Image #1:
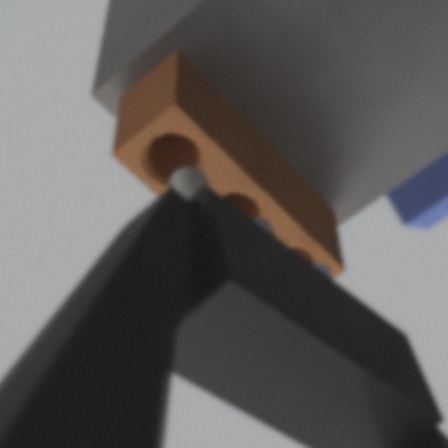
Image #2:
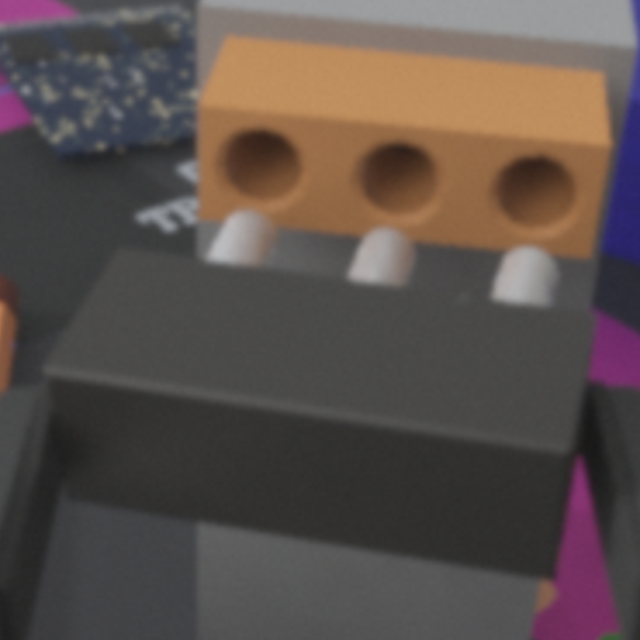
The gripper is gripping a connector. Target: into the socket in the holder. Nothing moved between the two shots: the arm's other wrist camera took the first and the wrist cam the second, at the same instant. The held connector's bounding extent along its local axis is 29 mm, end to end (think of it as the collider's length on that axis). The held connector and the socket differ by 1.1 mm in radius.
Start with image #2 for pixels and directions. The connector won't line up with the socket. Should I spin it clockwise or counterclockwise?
Spin it 3.0° clockwise.

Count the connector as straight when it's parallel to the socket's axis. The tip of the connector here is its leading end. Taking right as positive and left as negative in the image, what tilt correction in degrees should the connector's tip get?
-7.6°

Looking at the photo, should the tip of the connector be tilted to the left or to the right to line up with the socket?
To the left.

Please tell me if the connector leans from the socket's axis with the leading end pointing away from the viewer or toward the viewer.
toward

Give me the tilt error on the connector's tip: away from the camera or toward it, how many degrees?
Toward the camera, 5.5°
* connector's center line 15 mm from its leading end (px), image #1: (279, 309)
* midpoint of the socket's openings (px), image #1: (235, 216)
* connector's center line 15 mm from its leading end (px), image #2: (347, 359)
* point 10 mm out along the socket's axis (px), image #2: (390, 240)

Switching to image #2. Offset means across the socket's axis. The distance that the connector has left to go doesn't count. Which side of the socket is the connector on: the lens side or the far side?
the far side

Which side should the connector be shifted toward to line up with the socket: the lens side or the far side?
the lens side
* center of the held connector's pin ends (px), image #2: (388, 252)
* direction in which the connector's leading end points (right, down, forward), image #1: [-0.25, -0.67, 0.70]
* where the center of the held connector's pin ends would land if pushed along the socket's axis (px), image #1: (253, 204)
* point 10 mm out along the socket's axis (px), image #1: (236, 261)
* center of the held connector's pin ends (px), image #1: (255, 232)
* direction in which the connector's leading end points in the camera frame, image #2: [0.22, -0.63, 0.75]
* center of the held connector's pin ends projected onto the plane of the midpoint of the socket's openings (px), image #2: (394, 215)
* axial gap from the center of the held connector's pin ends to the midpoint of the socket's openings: 6 mm
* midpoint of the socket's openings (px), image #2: (398, 183)

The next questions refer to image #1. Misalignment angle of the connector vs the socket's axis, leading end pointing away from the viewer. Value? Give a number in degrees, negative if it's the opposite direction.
-3.0

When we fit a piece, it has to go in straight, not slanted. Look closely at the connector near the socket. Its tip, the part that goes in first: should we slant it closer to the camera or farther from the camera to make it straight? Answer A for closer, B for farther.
B

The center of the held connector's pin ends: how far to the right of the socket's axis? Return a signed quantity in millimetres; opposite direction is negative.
3

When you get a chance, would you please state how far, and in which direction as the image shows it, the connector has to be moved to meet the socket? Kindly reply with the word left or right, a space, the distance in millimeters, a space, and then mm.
left 3 mm
